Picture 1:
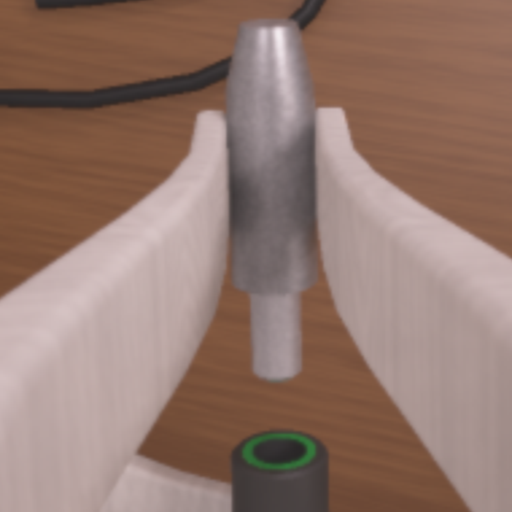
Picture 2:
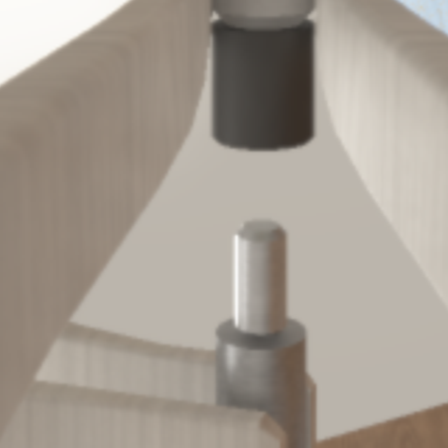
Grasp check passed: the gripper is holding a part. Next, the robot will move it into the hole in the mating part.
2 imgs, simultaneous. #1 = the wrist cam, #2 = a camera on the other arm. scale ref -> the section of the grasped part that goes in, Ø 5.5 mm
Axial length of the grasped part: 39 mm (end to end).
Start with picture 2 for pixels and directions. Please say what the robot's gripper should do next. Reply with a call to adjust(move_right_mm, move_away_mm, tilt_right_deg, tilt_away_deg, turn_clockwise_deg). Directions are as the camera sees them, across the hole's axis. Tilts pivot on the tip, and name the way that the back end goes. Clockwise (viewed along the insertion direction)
adjust(0.2, 0.0, 0, 0, 0)

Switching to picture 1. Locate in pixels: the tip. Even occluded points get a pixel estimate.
(277, 374)

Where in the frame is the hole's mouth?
(279, 451)

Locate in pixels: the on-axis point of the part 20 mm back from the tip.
(272, 198)

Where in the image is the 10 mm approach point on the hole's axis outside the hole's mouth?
(277, 365)

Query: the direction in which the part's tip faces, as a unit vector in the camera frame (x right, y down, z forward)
[0.02, 0.99, 0.15]

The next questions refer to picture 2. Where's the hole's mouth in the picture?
(263, 138)

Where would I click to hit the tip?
(261, 225)

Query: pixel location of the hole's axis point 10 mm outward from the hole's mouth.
(263, 234)

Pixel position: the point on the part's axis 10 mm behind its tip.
(261, 321)

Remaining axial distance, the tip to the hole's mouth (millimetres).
9.0 mm

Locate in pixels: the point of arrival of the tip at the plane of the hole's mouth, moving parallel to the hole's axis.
(261, 138)

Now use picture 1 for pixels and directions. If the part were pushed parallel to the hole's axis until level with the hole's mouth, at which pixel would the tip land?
(279, 451)
